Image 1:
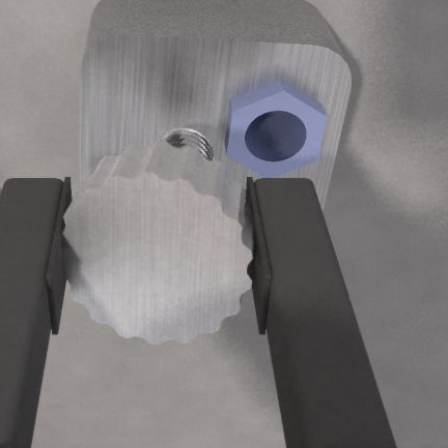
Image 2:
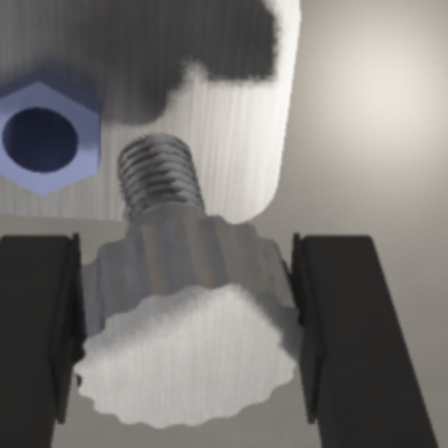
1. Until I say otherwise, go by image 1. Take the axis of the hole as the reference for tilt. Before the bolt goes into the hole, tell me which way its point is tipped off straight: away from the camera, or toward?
Away
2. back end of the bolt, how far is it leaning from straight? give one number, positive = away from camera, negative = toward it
-12°
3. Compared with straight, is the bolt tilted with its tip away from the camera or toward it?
It's tilted with its tip away from the camera.
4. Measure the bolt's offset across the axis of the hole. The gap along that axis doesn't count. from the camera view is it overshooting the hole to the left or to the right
to the left
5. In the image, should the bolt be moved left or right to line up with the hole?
Right
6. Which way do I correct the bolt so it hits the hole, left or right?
right
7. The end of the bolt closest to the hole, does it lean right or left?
It leans right.
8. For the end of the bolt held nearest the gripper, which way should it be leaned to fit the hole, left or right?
right
